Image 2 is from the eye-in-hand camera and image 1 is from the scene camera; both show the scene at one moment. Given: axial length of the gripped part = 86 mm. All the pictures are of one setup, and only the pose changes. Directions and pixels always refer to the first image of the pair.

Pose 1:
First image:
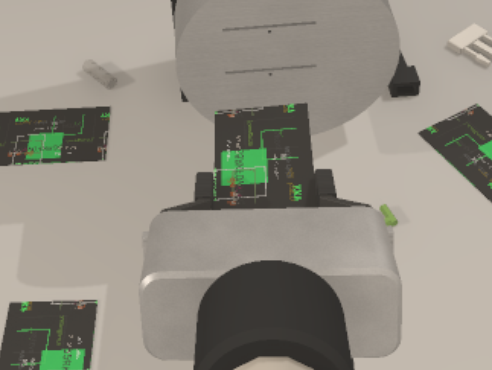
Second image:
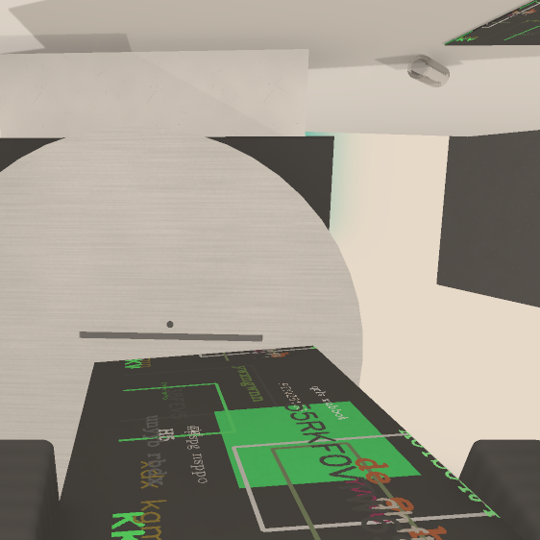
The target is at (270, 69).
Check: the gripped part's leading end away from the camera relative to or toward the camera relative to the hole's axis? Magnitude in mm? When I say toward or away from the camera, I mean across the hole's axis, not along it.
3.0 mm away

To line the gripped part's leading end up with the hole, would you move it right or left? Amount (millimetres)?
8.9 mm right

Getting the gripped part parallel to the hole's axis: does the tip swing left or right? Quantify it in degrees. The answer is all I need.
4° left

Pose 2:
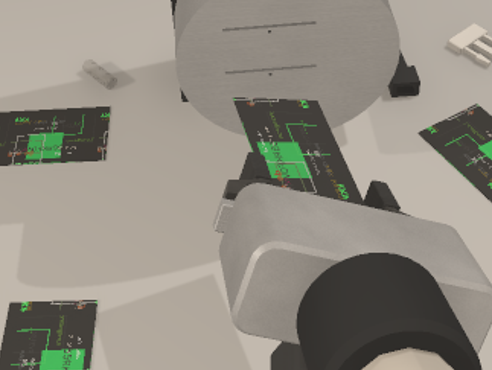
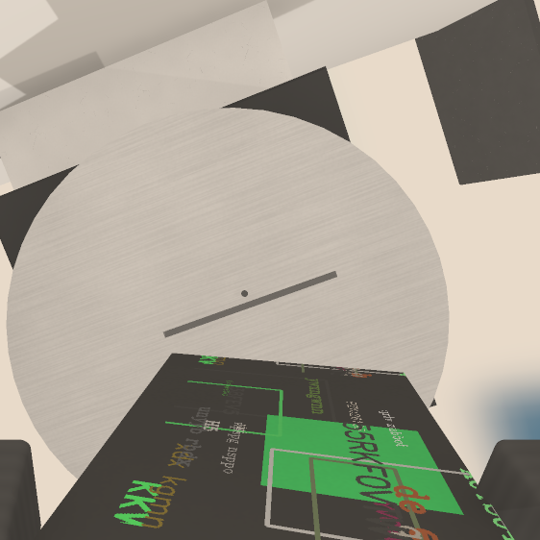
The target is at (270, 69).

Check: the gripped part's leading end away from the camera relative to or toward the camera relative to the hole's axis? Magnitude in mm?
7.5 mm toward

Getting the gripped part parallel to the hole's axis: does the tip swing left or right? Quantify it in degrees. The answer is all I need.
11° right

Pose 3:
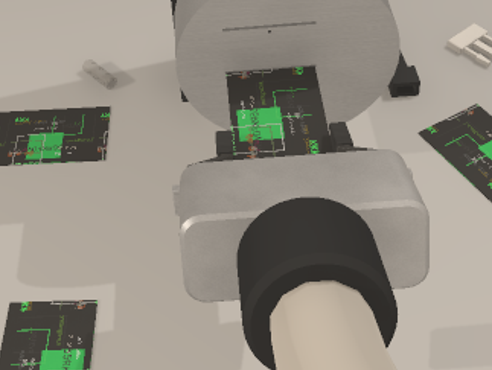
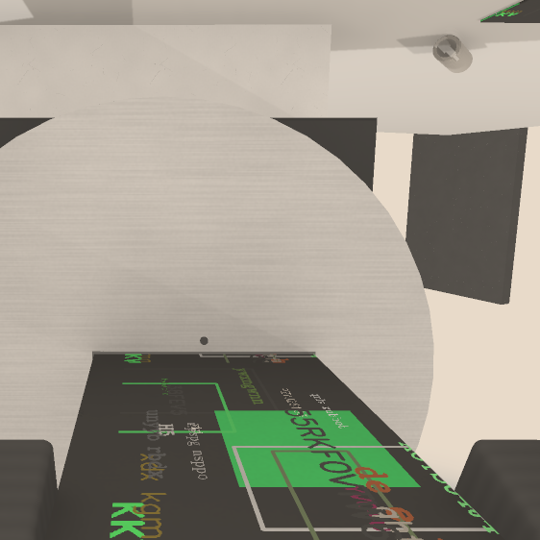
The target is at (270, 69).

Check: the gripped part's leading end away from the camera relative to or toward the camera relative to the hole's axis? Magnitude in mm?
0.1 mm away

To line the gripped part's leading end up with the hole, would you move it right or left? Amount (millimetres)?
0.0 mm

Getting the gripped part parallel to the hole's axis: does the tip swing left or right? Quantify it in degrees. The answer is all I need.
0°

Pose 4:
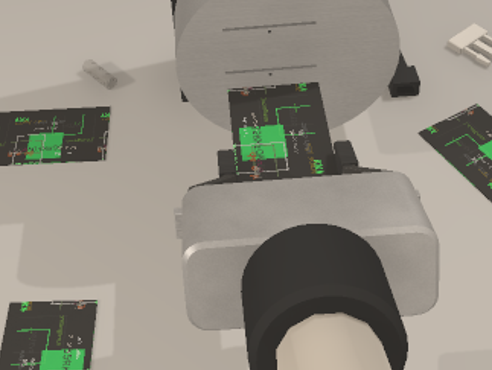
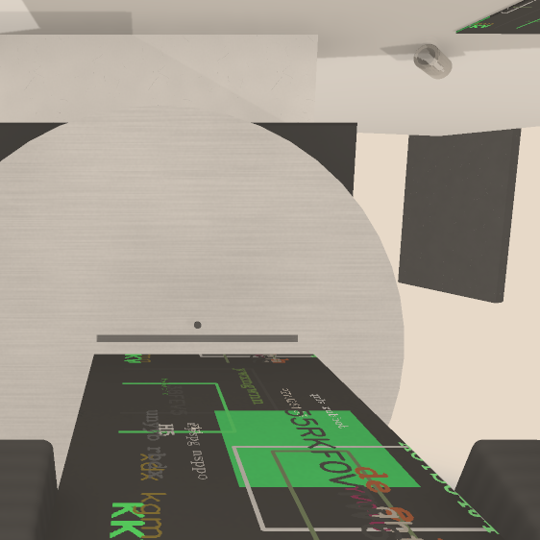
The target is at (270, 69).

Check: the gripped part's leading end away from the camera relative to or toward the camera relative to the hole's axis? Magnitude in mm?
0.0 mm

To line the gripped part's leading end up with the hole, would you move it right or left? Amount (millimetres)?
0.0 mm

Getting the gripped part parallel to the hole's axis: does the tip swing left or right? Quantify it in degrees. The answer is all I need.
0°

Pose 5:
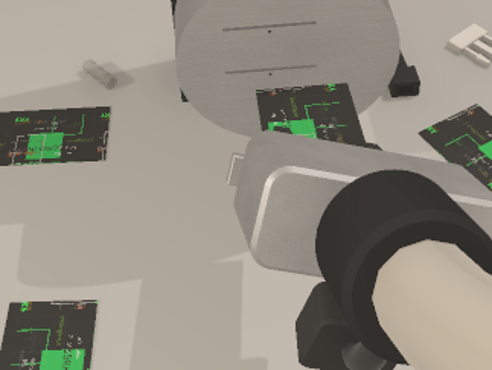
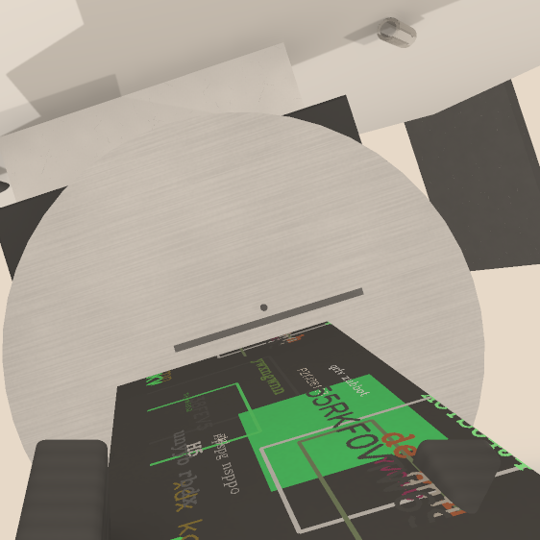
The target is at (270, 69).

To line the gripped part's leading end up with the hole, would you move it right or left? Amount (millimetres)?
16.4 mm left

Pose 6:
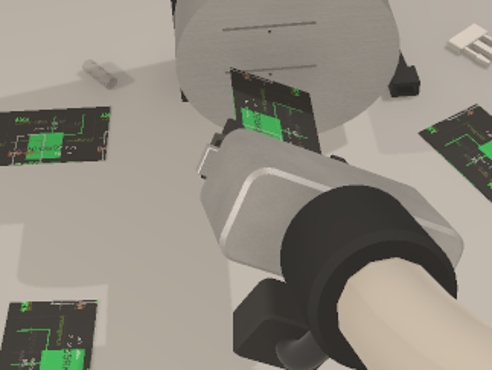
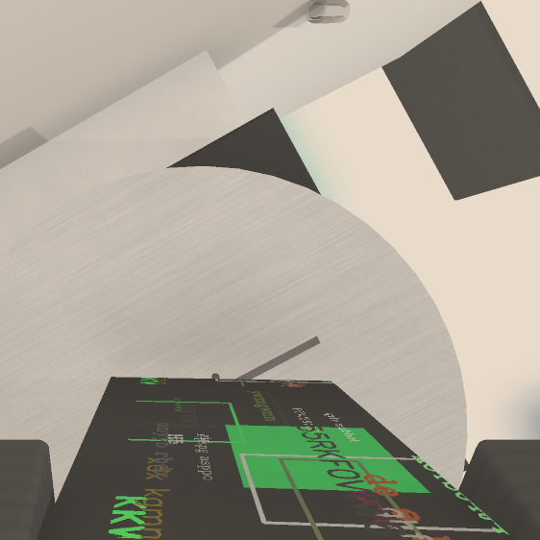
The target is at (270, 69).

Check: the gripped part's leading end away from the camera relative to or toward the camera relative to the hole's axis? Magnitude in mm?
3.9 mm away

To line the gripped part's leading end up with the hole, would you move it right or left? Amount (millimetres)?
1.2 mm right

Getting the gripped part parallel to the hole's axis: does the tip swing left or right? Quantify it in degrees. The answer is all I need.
0°
